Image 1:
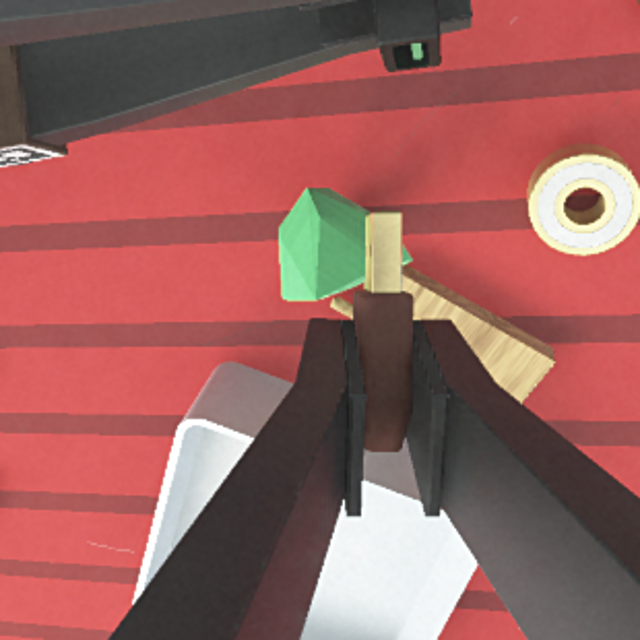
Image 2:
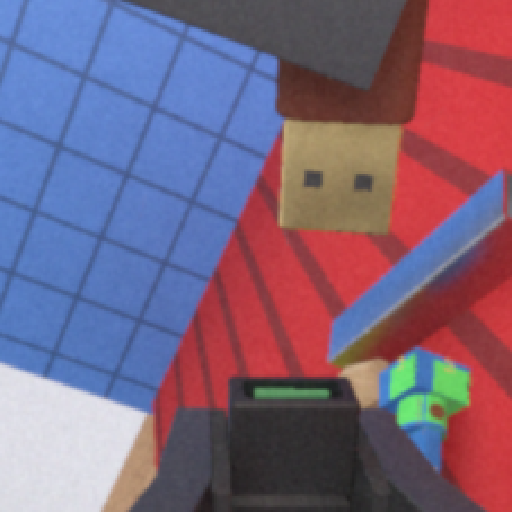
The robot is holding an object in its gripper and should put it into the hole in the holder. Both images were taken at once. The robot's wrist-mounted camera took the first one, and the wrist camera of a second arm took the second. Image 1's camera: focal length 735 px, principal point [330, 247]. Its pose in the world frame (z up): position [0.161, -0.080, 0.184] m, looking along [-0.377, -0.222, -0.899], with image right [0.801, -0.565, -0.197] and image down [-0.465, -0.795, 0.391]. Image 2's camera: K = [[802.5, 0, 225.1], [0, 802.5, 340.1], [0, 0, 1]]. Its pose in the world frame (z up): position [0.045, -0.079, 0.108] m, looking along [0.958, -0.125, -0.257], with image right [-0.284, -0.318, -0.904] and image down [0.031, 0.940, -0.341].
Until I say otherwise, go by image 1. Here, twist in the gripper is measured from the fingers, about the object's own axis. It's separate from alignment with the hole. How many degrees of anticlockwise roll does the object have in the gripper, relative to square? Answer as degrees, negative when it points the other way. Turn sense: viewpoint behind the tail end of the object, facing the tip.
0

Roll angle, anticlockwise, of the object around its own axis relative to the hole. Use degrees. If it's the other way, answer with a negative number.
-11

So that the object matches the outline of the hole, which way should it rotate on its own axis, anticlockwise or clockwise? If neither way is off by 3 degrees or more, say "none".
anticlockwise

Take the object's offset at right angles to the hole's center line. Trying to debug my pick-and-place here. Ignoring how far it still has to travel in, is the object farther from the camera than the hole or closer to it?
Farther

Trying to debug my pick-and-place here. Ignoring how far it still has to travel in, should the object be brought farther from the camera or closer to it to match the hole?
Closer

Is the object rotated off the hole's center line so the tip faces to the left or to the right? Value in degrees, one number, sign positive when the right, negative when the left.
6

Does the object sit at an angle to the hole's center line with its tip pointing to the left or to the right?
right

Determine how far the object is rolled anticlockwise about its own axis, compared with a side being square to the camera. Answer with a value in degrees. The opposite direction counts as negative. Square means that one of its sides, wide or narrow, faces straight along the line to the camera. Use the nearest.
-6

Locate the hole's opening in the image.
[411, 56]

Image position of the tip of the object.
[383, 214]

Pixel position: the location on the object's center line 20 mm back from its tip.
[381, 343]

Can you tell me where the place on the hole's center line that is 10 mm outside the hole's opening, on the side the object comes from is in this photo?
[417, 122]

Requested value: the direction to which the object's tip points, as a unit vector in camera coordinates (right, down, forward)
[0.01, -1.00, 0.01]

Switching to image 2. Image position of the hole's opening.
[292, 389]

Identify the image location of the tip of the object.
[335, 225]

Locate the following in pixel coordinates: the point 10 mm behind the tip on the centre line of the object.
[342, 135]

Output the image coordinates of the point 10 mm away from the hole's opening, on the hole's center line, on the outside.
[296, 316]

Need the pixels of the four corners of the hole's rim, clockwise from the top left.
[241, 380], [338, 380], [345, 398], [244, 397]

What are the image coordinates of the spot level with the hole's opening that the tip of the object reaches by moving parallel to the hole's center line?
[321, 412]

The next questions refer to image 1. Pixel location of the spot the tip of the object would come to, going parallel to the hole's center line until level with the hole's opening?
[369, 67]
